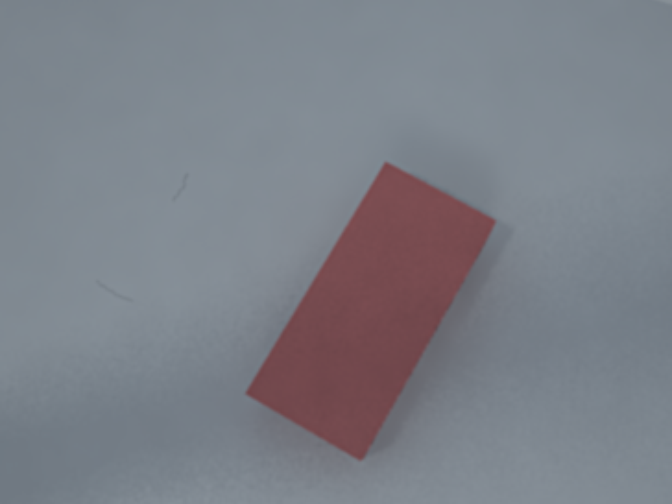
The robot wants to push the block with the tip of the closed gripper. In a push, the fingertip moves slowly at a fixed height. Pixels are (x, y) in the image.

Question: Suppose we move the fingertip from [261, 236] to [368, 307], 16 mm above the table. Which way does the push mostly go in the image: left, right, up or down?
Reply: right

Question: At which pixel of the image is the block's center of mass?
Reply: [374, 312]

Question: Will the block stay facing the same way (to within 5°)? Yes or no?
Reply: Yes
